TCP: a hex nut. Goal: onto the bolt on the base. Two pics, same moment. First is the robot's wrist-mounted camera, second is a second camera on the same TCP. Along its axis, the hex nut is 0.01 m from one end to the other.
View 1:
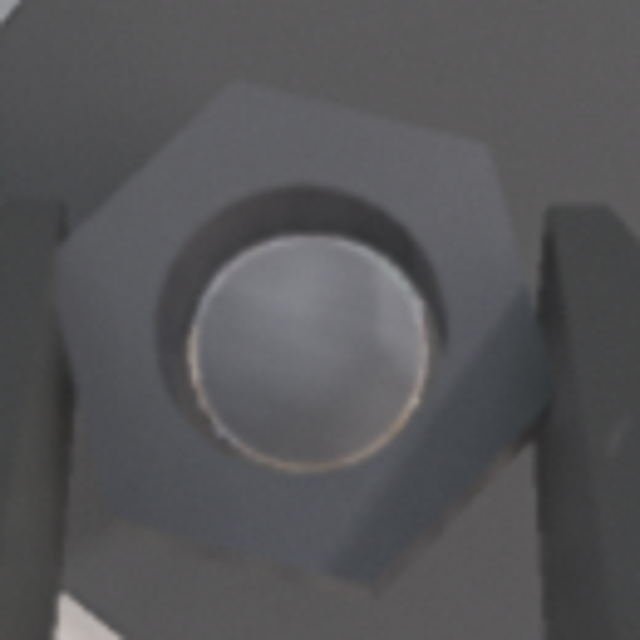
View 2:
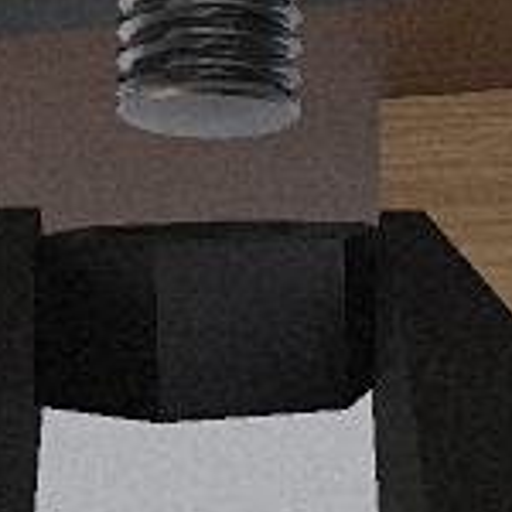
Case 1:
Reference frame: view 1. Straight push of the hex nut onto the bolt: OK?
Not yet. Tilt the hex nut's back end 14.2° toward the bottom of the picture, pivoting on its leading end. Then guide it straight on.
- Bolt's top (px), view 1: [308, 353]
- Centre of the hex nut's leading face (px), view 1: [309, 367]
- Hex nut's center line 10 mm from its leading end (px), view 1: [301, 328]
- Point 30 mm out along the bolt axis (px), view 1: [309, 419]
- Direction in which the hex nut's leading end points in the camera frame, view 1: [-0.02, 0.23, 0.97]
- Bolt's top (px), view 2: [209, 117]
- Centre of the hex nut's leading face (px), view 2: [207, 229]
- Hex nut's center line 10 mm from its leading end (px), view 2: [211, 390]
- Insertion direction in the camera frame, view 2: [0.00, -0.98, 0.20]
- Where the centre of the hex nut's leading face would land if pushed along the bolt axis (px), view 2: [209, 116]
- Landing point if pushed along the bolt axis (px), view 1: [308, 354]
